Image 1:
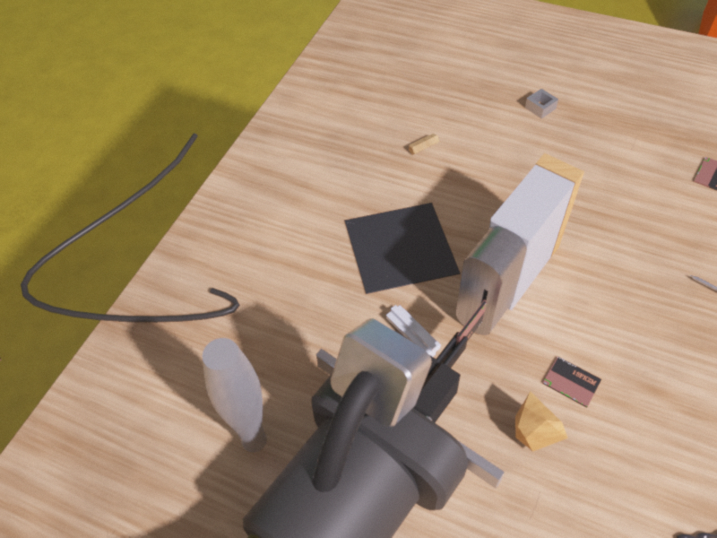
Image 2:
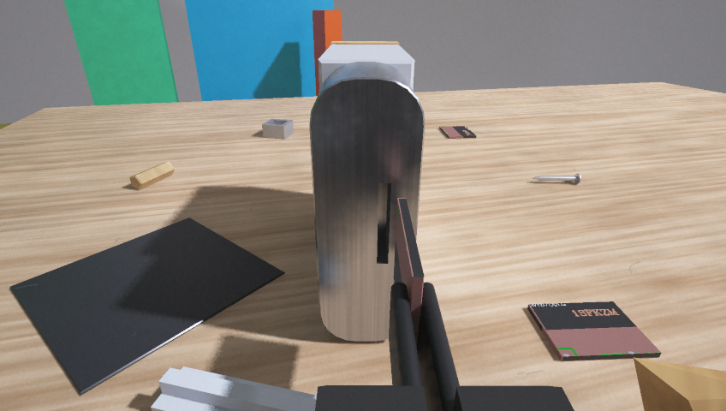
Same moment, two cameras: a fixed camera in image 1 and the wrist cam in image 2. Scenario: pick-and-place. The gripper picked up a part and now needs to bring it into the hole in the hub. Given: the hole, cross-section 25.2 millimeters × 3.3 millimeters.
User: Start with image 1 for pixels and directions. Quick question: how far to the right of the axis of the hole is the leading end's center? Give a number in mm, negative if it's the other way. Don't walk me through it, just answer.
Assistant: 4
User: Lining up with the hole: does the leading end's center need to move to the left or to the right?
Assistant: left
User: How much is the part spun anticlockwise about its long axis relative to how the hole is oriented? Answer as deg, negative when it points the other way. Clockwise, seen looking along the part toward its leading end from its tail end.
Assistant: 0
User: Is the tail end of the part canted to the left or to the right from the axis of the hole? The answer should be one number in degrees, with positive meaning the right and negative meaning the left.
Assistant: 0
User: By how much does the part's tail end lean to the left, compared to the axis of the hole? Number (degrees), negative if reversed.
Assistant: 0
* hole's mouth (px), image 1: (483,300)
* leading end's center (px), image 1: (483,310)
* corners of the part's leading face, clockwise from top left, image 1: (484,299), (487,301), (482,321), (480,319)
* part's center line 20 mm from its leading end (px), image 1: (467,332)
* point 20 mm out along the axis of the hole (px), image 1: (467,321)
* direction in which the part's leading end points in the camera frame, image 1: [0.61, -0.65, 0.46]
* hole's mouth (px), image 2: (383,225)
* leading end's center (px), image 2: (399,239)
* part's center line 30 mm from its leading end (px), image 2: (412,321)
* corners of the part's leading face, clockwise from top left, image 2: (397,197), (405,197), (401,277), (393,277)
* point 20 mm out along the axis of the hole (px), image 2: (387,268)
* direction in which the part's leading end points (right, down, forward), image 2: [0.00, -0.44, 0.90]
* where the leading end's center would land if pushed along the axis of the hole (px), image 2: (397,227)
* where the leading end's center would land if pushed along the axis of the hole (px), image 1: (488,303)
